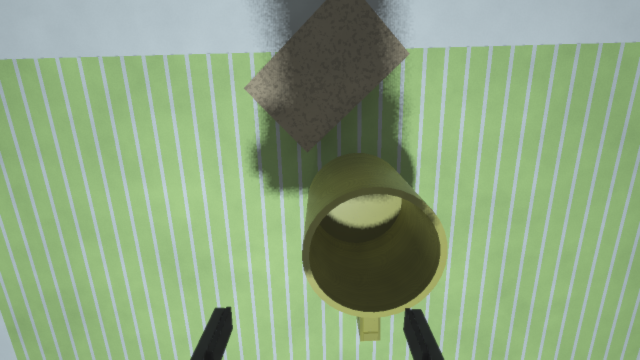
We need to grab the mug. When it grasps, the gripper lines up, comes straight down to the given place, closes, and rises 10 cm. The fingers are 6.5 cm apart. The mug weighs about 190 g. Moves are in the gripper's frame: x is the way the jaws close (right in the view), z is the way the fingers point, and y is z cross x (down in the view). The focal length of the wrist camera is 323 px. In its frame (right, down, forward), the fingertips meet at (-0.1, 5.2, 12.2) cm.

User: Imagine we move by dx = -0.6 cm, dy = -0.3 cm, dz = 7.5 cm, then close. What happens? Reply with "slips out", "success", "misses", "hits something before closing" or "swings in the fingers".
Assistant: success
